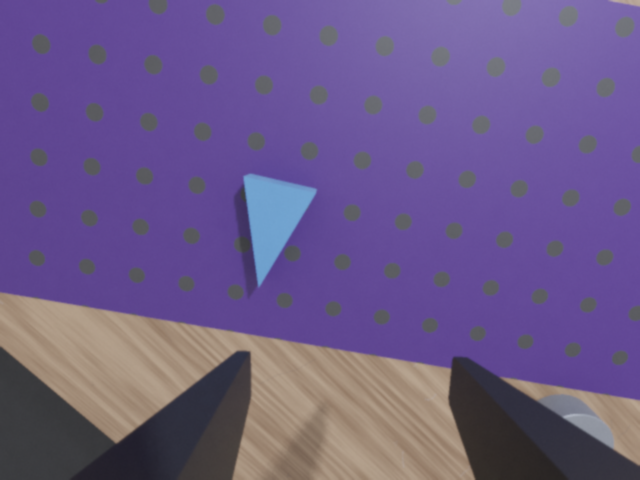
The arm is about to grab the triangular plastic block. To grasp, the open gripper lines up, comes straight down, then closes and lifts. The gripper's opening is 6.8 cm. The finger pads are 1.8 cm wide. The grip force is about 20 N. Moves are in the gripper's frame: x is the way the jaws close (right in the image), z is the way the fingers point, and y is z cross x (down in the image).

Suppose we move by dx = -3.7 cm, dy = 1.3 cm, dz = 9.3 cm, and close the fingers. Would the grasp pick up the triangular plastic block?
No.

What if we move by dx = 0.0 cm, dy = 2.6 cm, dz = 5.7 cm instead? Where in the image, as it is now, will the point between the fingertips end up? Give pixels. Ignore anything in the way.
[341, 360]

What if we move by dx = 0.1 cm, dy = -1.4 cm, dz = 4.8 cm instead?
[348, 288]

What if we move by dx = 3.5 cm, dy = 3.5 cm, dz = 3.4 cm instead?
[422, 406]

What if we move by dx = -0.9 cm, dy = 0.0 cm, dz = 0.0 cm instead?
[323, 374]

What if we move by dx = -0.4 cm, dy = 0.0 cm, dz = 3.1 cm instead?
[337, 335]

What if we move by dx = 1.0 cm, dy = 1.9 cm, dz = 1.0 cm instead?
[373, 406]

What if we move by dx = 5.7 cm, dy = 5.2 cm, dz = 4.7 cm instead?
[459, 422]
